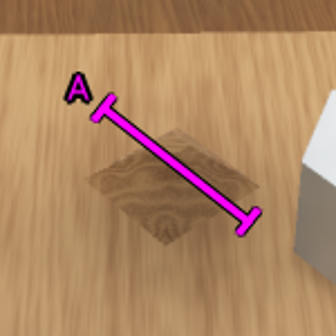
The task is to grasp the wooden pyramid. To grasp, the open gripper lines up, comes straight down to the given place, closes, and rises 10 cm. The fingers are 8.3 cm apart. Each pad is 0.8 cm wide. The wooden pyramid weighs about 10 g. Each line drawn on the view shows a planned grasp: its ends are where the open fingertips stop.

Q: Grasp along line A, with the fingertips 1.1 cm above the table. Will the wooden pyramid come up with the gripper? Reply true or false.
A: false
